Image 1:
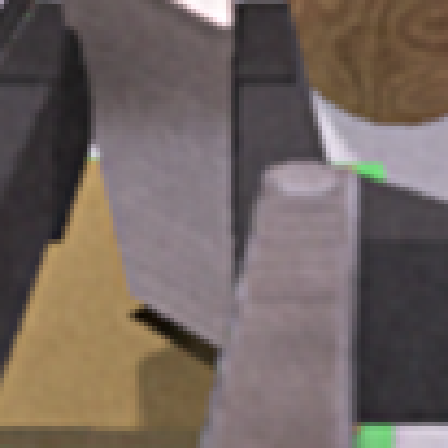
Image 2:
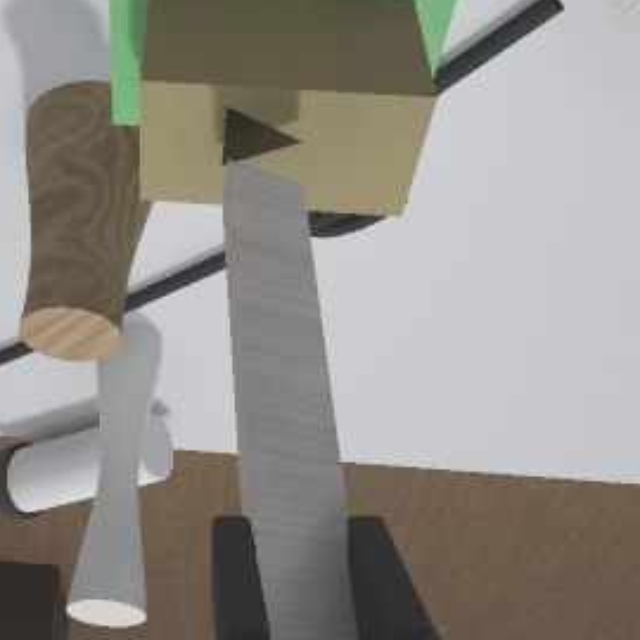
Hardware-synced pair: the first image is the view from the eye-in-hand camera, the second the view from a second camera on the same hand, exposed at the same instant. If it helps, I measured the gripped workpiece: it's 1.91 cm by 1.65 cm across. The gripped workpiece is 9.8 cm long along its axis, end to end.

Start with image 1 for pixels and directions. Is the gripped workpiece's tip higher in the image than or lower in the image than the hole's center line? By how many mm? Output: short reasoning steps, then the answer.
Leading end at [204, 294], hole at [201, 316]
Gap along the axis ≈ 11.3 mm
Pushed straight in, it lands at [201, 309]
Its miss has a component of 6.8 px toward the top of the picture
Scale that way ≈ 6.6 px/mm
Offset = 6.8 / 6.6 = 1.0 mm
Answer: Higher, 1.0 mm
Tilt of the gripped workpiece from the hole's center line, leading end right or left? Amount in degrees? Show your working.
Leading end at [204, 294]
50 mm back along its center line: [190, 154]
If it were straight, that would be at [220, 205]
The difference has a component of 30.7 px left
At about 8.56 px/mm, that's 30.7 / 8.56 = 3.6 mm
Its tail end leans asin(3.6 / 50) = 4° that way, so its leading end points right
Answer: Right, 4°
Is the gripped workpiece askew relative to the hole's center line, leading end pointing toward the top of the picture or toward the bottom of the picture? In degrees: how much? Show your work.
Leading end at [204, 294]
50 mm back along its center line: [190, 154]
If it were straight, that would be at [220, 205]
The difference has a component of 51.3 px toward the top of the picture
At about 8.37 px/mm, that's 51.3 / 8.37 = 6.1 mm
Its tail end leans asin(6.1 / 50) = 7° that way, so its leading end points toward the bottom of the picture
Answer: Down, 7°
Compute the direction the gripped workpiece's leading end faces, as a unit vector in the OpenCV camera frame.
[0.00, 0.55, 0.83]
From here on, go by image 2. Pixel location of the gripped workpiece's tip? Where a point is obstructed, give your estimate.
[251, 183]
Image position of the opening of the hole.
[250, 138]
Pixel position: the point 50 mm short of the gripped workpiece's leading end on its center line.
[274, 443]
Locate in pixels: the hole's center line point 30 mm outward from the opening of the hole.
[253, 259]
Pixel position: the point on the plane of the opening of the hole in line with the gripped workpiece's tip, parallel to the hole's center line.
[250, 141]
